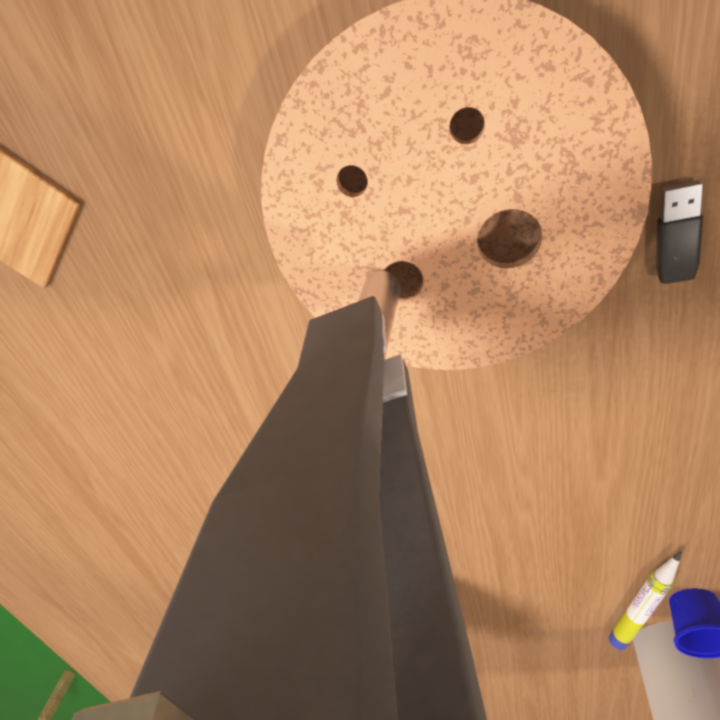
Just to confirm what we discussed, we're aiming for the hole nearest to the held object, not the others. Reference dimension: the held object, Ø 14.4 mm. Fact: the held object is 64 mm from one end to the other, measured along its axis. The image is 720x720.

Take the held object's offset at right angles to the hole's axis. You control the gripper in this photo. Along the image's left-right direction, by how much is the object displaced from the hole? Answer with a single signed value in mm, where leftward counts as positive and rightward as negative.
+6.9 mm
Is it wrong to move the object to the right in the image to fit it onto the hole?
No
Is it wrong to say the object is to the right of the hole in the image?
Yes
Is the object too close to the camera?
No.
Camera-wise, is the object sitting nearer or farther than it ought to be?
farther
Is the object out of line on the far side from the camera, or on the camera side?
On the far side from the camera, 4.0 mm.
